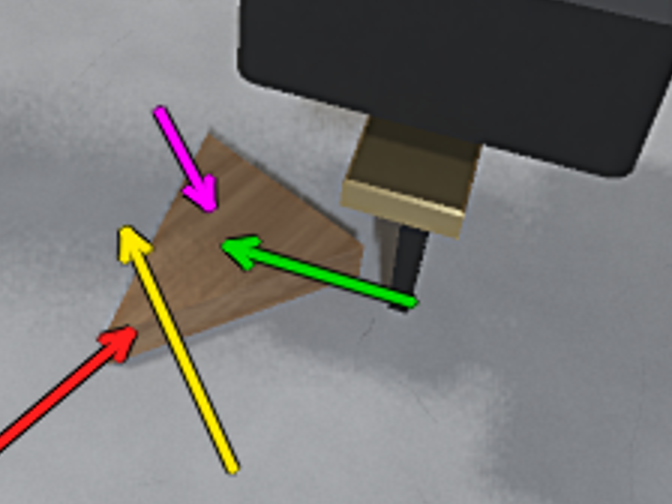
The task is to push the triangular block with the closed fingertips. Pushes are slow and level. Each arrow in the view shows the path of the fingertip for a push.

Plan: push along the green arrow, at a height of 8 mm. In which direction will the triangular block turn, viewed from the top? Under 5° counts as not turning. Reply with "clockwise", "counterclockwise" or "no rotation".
counterclockwise
